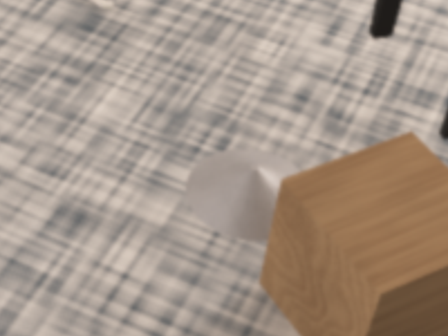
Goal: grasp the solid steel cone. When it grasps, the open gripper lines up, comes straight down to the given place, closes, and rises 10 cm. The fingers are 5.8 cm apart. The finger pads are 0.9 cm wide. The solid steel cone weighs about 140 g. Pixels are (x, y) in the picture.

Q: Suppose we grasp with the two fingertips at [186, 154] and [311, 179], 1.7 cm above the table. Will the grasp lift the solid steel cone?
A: No.
